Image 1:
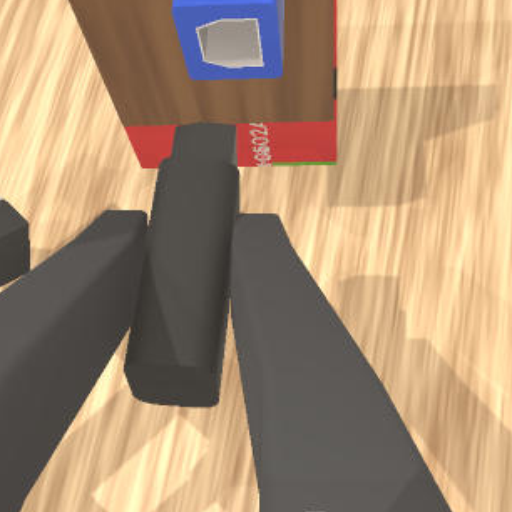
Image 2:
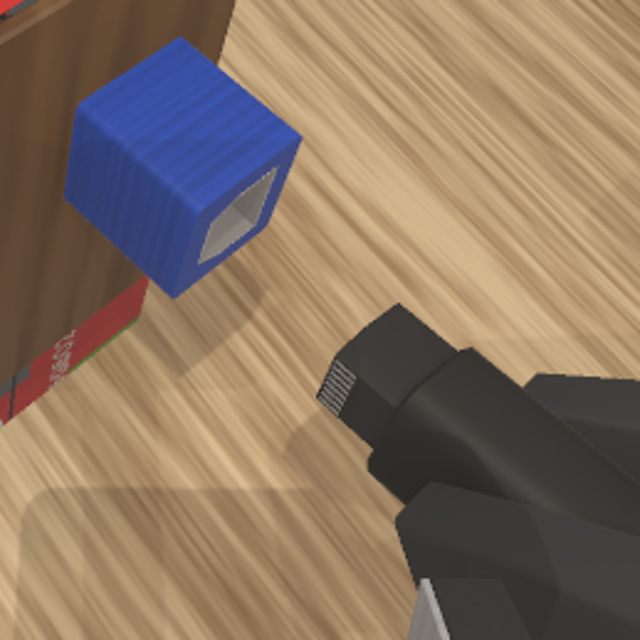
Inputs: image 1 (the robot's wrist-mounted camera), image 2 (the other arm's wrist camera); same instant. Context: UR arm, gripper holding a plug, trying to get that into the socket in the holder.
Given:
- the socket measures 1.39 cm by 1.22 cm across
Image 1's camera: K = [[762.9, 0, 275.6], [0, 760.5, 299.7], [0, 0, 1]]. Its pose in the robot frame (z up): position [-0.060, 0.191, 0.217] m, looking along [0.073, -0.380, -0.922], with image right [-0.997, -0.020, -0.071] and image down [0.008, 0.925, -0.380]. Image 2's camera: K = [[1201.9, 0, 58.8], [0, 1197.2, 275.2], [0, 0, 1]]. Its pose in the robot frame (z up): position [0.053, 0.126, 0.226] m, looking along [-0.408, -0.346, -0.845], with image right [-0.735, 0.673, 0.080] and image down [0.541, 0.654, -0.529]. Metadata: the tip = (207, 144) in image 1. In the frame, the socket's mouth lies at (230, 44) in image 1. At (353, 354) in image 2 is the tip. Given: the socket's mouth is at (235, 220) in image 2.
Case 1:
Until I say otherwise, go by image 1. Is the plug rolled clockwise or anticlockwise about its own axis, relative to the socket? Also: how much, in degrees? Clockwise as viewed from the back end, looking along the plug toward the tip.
clockwise, 6 degrees
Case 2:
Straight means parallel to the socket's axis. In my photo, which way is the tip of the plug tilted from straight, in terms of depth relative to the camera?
Away from the camera
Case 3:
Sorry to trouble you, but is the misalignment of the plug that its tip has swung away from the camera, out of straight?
Yes
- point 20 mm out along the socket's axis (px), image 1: (225, 122)
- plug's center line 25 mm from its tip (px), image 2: (506, 485)
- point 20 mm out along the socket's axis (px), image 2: (342, 314)
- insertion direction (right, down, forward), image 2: [-0.67, -0.65, 0.35]
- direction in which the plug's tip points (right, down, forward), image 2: [-0.65, -0.62, 0.44]
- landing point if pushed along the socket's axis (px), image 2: (218, 233)
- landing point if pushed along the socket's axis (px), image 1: (213, 45)
